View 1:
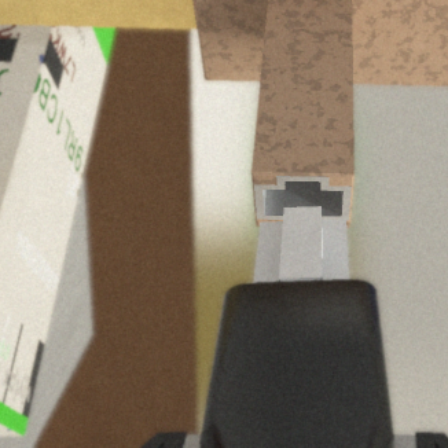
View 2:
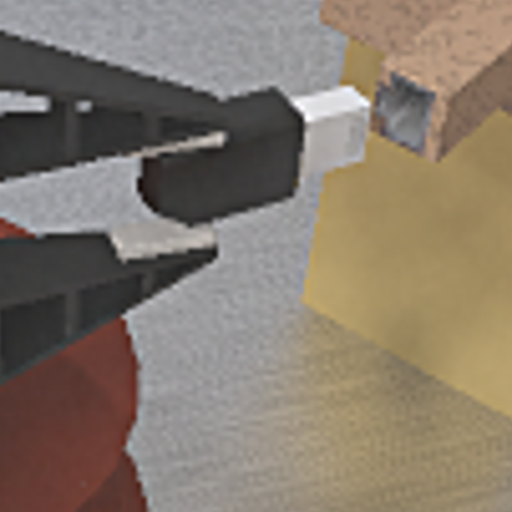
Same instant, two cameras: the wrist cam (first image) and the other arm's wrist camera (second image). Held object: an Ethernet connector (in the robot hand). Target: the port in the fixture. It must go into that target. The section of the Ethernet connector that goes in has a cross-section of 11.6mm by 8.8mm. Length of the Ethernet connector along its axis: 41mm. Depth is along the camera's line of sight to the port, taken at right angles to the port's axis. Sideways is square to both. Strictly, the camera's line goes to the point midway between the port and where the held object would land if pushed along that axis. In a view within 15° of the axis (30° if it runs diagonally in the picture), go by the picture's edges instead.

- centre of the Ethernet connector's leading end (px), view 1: [304, 239]
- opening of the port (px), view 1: [303, 203]
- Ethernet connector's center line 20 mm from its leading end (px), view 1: [301, 347]
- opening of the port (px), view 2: [407, 114]
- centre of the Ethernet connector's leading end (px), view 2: [357, 122]
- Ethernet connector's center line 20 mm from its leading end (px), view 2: [259, 149]
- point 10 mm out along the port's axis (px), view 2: [377, 139]
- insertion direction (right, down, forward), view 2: [0.52, -0.37, 0.77]
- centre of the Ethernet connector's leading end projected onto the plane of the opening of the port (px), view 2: [385, 100]
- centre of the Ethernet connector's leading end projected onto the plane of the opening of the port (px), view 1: [306, 184]
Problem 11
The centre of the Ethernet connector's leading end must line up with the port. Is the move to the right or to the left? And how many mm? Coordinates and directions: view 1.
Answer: 0.4 mm left
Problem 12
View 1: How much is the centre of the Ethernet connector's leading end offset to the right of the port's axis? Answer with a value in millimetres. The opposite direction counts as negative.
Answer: +0.4
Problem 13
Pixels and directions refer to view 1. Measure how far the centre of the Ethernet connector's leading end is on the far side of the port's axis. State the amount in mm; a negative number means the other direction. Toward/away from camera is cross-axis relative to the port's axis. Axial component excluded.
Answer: -4.8
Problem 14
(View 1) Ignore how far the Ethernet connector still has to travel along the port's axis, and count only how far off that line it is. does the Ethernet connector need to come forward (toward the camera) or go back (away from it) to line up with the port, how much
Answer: back, 4.8 mm
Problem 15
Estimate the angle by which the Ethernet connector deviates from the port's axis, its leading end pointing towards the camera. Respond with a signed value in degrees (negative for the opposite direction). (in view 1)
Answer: -23
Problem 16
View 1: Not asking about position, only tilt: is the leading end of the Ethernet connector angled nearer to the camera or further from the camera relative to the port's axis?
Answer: further
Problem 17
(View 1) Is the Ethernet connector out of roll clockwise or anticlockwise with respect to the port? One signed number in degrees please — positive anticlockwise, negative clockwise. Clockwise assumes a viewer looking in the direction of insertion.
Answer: +3
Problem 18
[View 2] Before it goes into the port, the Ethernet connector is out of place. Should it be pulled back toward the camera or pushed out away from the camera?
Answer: Pulled back
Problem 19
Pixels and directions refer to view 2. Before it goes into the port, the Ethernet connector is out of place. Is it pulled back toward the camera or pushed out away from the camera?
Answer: Pushed out
